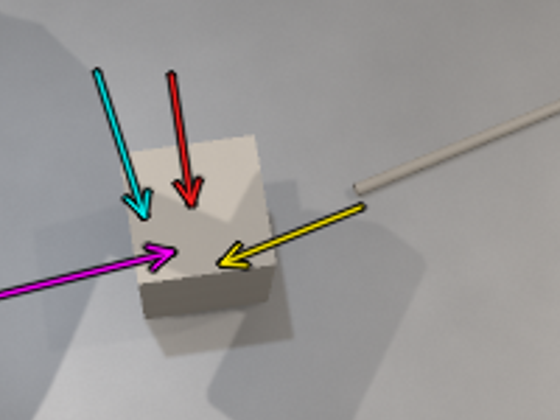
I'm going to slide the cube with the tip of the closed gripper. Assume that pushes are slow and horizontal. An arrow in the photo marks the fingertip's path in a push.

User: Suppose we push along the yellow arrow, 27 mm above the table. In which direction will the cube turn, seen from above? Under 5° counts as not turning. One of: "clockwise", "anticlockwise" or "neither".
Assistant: clockwise
